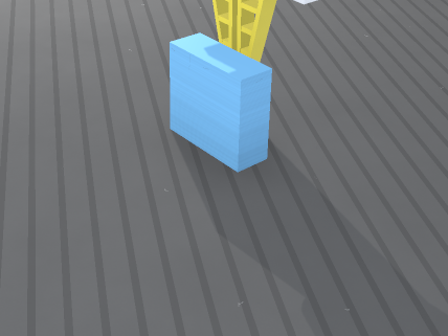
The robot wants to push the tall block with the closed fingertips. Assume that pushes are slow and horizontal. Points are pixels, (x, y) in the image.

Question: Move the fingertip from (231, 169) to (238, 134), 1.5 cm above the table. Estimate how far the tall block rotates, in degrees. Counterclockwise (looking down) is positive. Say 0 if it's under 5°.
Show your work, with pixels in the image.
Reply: In the image, it goes mostly up.
The center of mass is at (218, 100). Projected to the push's height, it's at (217, 122).
The push's line passes right of the center of mass.
Pushing up, right of the center of mass, turns it counterclockwise.
Answer: 21
